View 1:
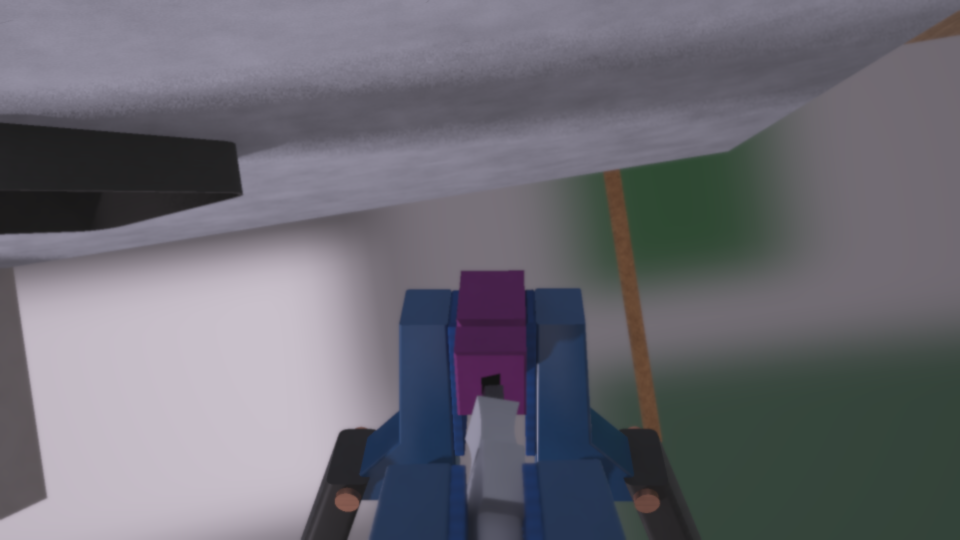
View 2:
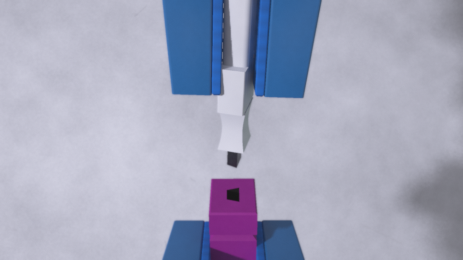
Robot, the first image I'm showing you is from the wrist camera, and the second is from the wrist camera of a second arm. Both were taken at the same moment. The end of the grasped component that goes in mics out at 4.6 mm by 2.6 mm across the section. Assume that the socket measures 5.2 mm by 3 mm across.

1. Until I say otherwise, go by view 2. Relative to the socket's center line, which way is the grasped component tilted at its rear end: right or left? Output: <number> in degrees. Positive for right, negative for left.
2
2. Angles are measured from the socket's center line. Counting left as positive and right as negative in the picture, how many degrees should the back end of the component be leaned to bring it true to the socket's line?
2°
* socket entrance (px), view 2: (233, 194)
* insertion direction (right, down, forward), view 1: [0.03, -0.56, 0.82]
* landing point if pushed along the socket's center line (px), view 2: (233, 183)
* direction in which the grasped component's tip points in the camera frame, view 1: [0.00, -0.53, 0.84]
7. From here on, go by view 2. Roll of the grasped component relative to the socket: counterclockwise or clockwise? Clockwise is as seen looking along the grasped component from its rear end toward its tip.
clockwise
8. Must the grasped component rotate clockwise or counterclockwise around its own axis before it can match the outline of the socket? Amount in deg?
counterclockwise, 14 degrees
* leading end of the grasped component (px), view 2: (233, 162)
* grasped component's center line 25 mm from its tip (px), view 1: (495, 531)
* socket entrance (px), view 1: (491, 385)
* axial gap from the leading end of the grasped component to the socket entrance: 6 mm
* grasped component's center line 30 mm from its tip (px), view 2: (239, 38)
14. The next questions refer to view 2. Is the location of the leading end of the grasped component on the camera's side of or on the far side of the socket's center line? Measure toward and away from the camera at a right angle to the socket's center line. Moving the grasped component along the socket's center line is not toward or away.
far side
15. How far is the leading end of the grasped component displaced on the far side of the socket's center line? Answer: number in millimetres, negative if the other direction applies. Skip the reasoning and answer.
4
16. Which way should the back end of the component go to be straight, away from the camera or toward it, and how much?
Toward the camera, 2 degrees.
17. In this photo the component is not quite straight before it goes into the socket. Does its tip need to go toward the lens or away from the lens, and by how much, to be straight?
Away from the lens, 2°
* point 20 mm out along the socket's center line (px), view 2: (232, 121)
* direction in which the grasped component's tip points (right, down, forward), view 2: [-0.03, 0.88, 0.48]
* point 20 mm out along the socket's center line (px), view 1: (488, 486)
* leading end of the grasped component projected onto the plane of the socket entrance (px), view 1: (491, 365)
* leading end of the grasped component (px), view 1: (491, 395)
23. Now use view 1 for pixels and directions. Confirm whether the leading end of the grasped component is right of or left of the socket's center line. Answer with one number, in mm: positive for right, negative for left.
0
